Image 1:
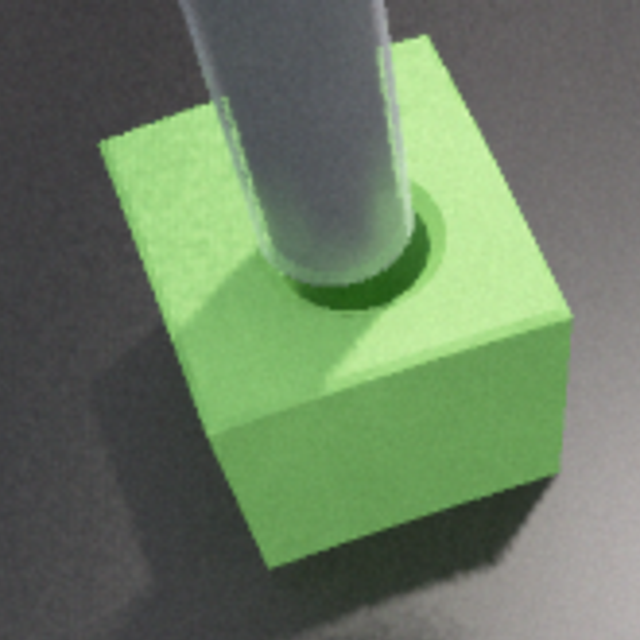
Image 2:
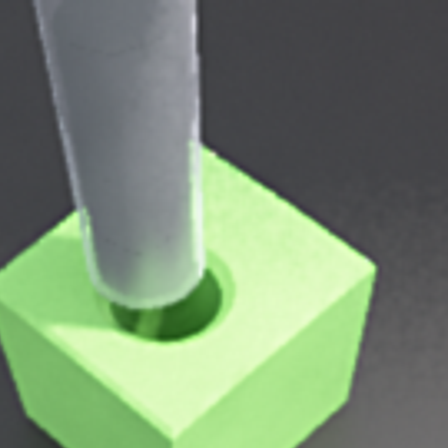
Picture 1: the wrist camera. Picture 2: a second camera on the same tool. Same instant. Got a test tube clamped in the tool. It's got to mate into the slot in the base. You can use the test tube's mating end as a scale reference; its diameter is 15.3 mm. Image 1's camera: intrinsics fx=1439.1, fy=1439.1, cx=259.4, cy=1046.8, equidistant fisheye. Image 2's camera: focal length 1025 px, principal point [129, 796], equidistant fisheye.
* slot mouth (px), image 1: [350, 238]
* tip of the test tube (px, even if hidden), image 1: [335, 227]
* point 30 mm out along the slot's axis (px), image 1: [311, 53]
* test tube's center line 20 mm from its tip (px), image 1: [307, 105]
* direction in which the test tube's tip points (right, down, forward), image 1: [0.16, 0.02, 0.99]
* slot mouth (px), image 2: [165, 289]
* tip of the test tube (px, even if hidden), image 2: [146, 267]
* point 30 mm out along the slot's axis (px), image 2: [151, 141]
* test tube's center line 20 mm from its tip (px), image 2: [135, 169]
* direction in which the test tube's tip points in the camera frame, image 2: [0.08, 0.14, 0.99]
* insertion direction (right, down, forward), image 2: [0.08, 0.14, 0.99]
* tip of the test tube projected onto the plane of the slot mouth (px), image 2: [148, 290]
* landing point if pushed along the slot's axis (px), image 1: [341, 254]
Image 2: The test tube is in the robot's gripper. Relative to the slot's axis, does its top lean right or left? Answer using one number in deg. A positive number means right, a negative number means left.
0
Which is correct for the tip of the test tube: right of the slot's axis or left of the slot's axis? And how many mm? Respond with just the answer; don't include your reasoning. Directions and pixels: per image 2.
2.2 mm left
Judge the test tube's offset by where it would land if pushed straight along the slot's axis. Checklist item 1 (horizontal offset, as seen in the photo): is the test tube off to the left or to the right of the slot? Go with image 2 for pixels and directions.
Left
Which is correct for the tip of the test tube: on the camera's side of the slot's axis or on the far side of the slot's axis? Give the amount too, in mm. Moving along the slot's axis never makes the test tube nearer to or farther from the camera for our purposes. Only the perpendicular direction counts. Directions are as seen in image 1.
1.8 mm to the camera's side
